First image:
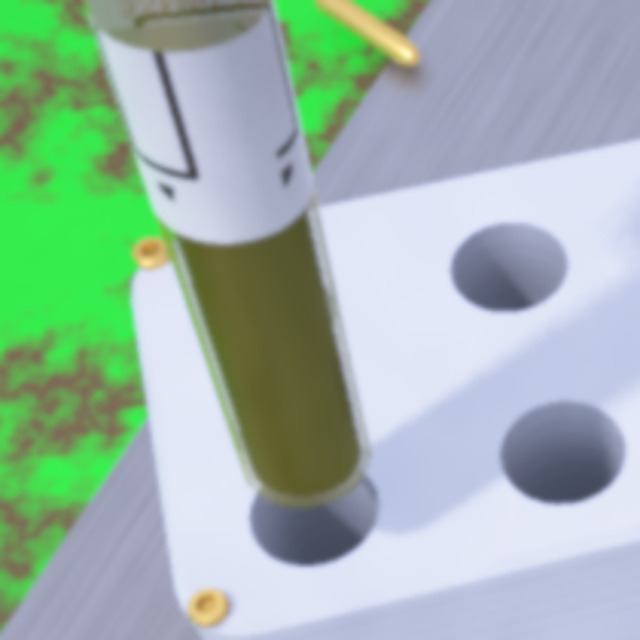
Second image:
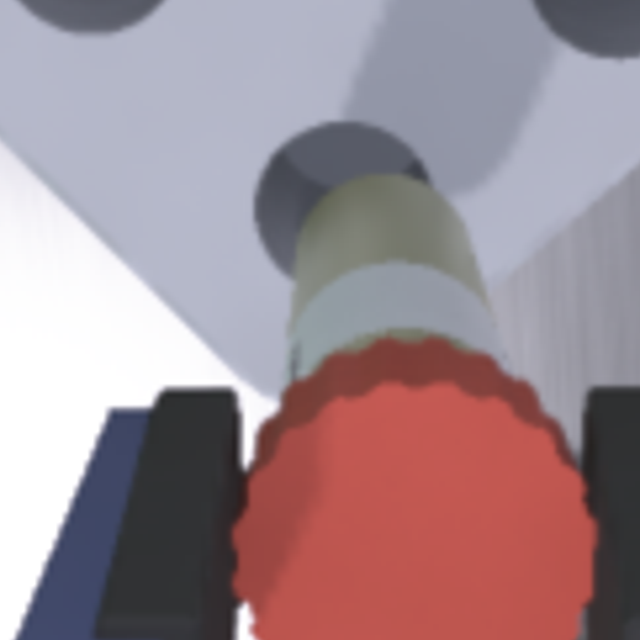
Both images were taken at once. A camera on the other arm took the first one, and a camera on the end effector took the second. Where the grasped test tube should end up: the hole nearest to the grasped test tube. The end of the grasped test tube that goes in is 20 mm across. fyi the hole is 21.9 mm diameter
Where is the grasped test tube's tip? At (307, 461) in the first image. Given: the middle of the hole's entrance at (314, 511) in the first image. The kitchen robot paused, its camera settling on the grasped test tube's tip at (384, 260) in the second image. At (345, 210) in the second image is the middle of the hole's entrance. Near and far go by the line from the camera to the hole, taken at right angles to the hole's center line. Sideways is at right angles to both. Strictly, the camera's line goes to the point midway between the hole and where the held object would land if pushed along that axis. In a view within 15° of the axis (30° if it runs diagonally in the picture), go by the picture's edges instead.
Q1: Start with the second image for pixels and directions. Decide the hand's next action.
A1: Tilt the grasped test tube's tail end 6.4° away from the camera, pivoting on its tip. Shift the grasped test tube 5 mm left. Then slide it straight in.
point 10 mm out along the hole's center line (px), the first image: (298, 477)
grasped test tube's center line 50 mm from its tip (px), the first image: (238, 210)
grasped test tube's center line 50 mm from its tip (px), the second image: (394, 362)
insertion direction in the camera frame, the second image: [-0.01, -0.37, 0.93]
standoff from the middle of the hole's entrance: 18 mm
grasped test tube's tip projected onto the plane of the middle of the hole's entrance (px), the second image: (384, 215)
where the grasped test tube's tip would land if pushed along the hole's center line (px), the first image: (335, 524)

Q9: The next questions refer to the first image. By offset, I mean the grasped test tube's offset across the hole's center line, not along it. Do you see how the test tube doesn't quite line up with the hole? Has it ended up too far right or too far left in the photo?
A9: It's ended up too far right.

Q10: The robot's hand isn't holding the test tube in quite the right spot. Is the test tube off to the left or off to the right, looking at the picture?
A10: It's off to the right.

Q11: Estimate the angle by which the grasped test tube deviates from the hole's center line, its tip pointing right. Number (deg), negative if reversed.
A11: -5.9

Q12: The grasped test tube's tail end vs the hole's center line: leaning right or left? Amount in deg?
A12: right, 5.9°
